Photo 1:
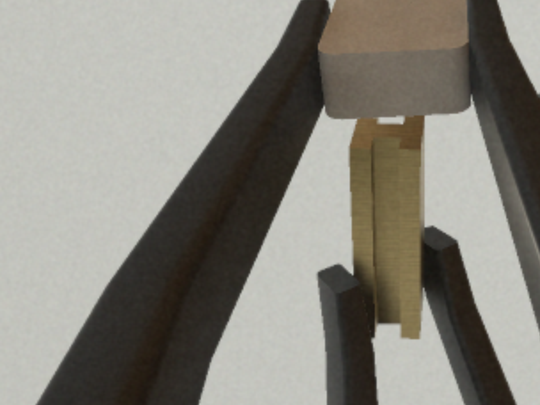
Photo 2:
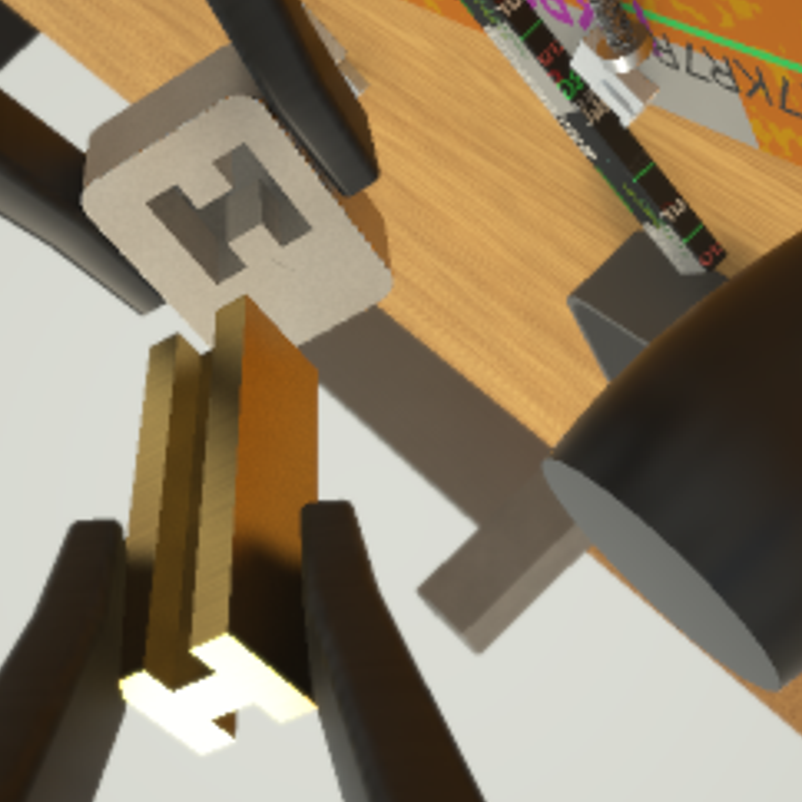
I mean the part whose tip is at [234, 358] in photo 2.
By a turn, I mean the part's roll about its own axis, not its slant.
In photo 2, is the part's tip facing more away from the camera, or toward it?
away

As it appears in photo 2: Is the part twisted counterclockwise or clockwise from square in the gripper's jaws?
counterclockwise

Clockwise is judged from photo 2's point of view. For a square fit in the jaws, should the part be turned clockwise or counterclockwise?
clockwise

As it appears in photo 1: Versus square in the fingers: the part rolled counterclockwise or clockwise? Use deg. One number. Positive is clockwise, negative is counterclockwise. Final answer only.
31

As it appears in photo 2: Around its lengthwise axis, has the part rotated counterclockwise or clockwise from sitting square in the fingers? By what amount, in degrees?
31° counterclockwise
